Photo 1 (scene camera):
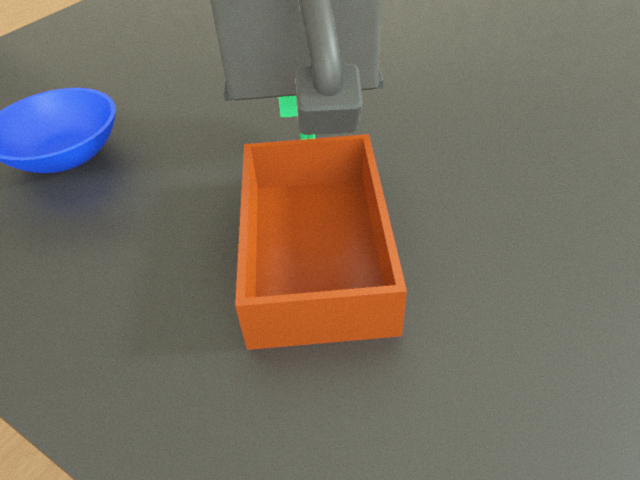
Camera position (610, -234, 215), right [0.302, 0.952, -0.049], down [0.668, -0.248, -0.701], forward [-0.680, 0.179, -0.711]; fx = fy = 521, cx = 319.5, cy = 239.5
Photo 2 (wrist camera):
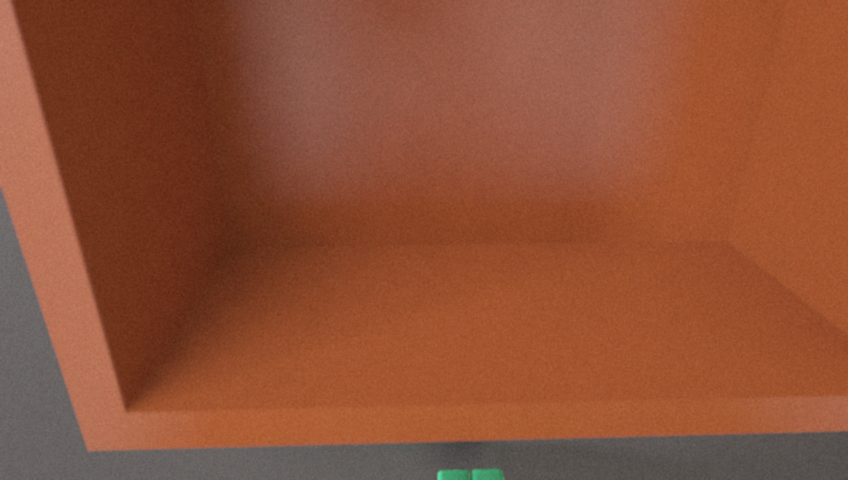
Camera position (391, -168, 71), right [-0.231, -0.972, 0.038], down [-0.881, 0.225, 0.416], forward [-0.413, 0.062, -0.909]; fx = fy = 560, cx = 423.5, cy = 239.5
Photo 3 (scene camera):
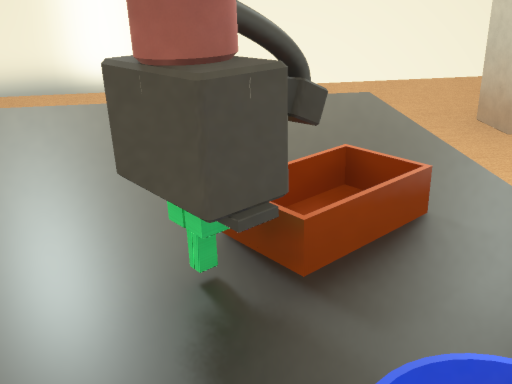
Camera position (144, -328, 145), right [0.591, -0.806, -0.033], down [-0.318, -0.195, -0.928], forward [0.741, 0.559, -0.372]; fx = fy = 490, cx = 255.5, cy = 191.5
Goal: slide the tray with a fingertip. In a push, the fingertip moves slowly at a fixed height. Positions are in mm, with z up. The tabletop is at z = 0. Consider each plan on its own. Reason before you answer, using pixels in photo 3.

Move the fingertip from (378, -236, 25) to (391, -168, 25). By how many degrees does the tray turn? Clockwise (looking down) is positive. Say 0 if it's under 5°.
Center of mass: (328, 205)
Path: (380, 225) to (290, 193)
Looking along the push, its line passes 24 mm left of the center of mass.
Pushing on the left turns it clockwise.
Answer: 31

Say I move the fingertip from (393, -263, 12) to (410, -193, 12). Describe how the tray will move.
Center of mass: (328, 205)
Path: (436, 248) to (337, 210)
Looking along the push, its line passes 1 mm left of the center of mass.
That leaves almost no lever to turn it.
Answer: It slides along with almost no turn.
